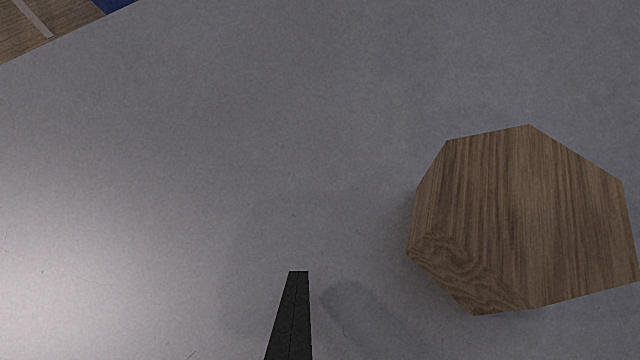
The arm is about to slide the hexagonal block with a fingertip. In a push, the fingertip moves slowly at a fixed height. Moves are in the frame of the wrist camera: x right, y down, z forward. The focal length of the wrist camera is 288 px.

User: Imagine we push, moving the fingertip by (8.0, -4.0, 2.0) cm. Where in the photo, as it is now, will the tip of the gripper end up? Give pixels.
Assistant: (463, 186)

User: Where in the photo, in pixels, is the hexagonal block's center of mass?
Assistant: (500, 221)

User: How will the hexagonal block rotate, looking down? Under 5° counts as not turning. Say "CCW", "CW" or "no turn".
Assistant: CW
